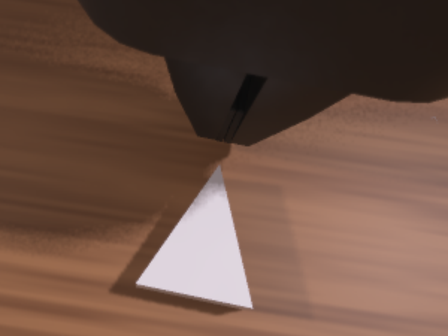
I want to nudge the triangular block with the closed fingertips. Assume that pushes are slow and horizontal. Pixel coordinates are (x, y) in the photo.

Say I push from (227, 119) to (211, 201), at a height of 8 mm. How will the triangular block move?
It slides along with almost no turn.
